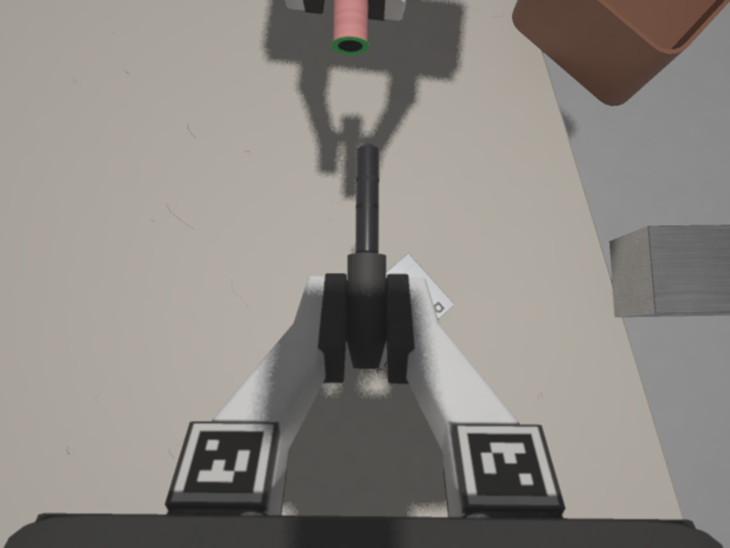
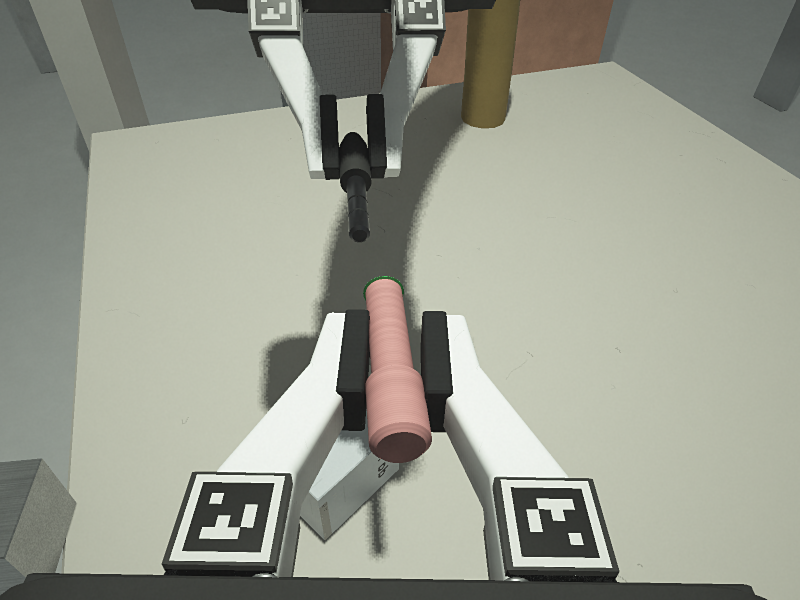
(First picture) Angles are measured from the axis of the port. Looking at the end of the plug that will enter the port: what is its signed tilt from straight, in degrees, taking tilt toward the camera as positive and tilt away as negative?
-4°
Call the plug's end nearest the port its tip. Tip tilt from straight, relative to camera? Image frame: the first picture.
4° away from the camera.
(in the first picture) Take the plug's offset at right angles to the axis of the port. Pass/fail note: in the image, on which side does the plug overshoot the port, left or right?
Right
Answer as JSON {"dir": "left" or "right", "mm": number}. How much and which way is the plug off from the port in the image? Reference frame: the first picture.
{"dir": "right", "mm": 5.2}
